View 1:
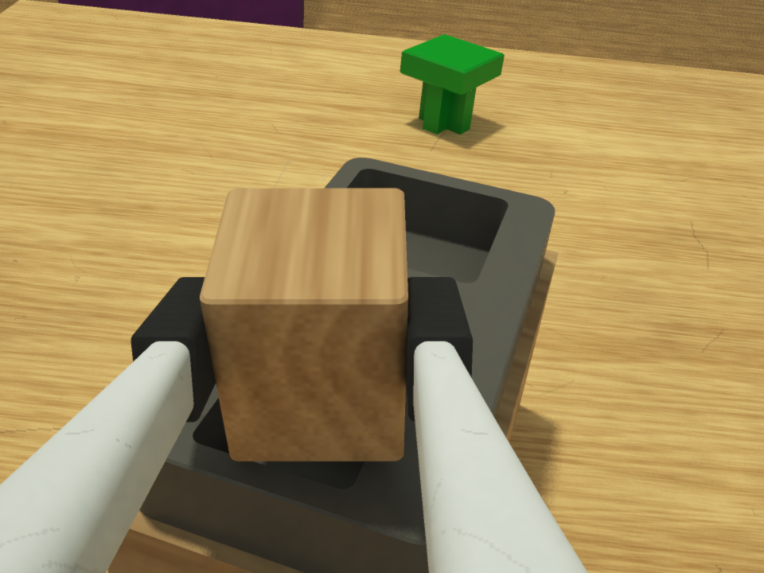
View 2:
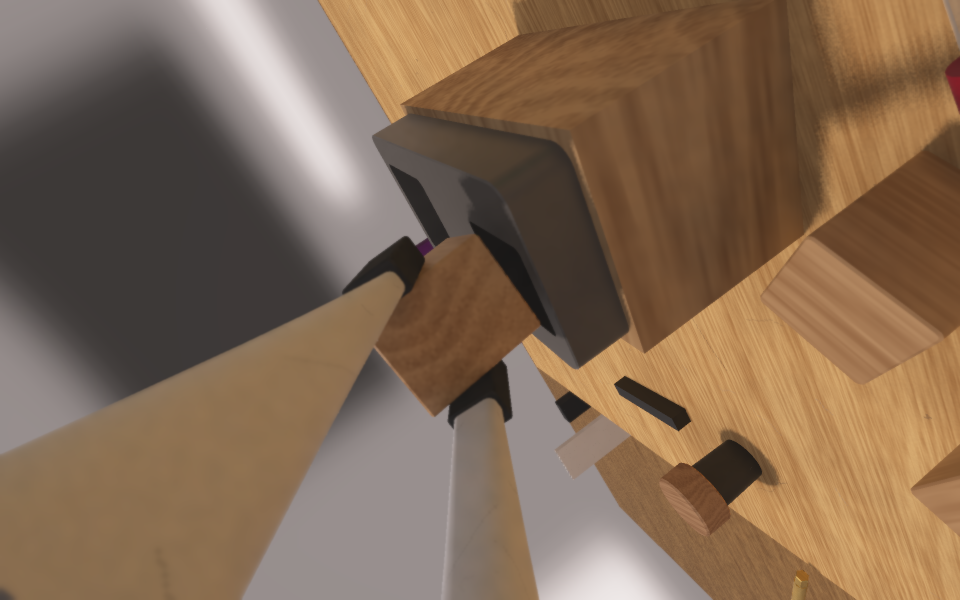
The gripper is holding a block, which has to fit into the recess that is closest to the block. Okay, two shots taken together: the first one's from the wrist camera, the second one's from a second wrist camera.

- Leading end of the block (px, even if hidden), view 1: [321, 397]
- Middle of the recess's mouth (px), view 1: [301, 407]
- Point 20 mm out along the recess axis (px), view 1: [304, 321]
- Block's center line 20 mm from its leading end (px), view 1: [315, 312]
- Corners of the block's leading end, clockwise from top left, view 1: [253, 343], [398, 343], [400, 460], [232, 460]
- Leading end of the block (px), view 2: [491, 278]
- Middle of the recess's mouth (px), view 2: [511, 277]
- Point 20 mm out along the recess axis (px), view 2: [451, 318]
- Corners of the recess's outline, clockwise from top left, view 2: [467, 219], [517, 249], [558, 339], [507, 298]
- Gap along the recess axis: 5.4 mm
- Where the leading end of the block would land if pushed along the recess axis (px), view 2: [508, 267]
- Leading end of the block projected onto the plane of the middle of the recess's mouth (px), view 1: [320, 419]

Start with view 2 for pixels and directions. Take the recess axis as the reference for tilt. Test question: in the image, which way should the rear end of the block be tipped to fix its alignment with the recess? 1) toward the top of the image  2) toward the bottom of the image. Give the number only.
1

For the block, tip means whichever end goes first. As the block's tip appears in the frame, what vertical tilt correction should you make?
Tip tilted down

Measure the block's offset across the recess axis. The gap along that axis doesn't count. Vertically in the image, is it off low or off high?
High

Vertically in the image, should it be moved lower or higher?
Lower

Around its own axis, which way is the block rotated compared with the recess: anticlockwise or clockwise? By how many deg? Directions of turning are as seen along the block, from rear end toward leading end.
19° anticlockwise

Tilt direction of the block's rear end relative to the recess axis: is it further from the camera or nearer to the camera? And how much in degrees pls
2° nearer

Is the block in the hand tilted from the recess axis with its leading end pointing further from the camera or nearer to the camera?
Further

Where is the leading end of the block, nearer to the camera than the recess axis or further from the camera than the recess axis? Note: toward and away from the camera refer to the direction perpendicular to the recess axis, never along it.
Nearer

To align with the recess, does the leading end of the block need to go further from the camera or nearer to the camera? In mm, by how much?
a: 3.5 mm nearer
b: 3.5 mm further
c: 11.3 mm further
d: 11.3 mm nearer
b

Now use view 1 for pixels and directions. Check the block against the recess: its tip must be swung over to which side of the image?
Left

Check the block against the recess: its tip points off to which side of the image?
Right

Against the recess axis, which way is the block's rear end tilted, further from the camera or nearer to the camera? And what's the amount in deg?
3° nearer

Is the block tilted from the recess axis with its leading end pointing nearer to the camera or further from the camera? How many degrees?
3° further

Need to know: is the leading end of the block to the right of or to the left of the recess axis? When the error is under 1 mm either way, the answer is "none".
Right

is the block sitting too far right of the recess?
yes
